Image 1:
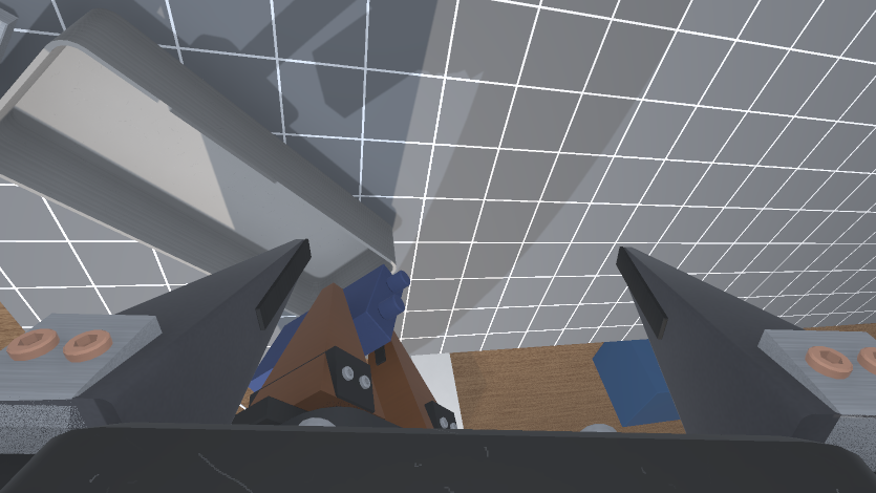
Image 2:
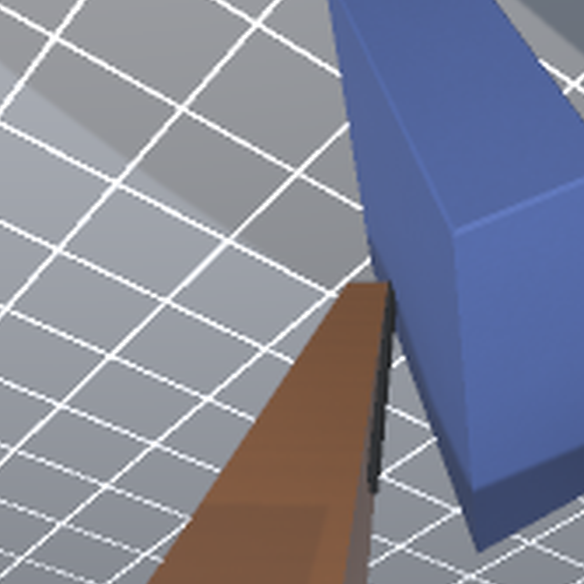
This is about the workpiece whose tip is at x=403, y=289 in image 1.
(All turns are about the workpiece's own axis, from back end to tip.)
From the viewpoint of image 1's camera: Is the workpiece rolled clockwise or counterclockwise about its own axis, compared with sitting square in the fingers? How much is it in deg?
Clockwise, 25 deg
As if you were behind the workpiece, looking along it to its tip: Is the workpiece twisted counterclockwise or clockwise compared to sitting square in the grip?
Counterclockwise
